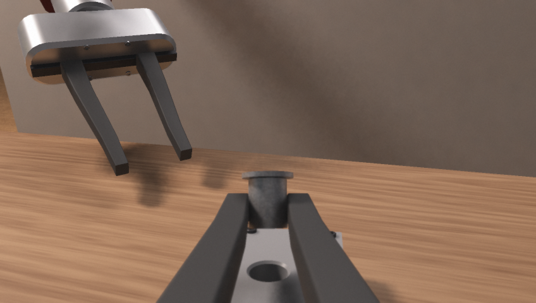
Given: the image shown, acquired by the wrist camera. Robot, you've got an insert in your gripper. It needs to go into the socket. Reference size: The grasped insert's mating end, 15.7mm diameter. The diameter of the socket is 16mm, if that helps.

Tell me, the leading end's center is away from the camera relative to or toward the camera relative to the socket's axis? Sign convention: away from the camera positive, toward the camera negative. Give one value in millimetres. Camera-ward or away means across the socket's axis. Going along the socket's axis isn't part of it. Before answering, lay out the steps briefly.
Leading end at (268, 228), socket at (268, 270)
Gap along the axis ≈ 18.6 mm
Pushed straight in, it lands at (268, 270)
Its miss has a component of 0.1 px away from the camera
Scale that way ≈ 1.2 px/mm
Offset = 0.1 / 1.2 = 0.1 mm
=> 0.1
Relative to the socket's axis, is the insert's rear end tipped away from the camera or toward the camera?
away
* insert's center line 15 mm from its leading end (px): (267, 190)
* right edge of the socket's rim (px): (288, 270)
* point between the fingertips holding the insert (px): (268, 206)
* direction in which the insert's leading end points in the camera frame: [0.01, 0.99, -0.15]
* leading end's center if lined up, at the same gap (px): (268, 228)
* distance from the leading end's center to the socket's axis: 0.2 mm
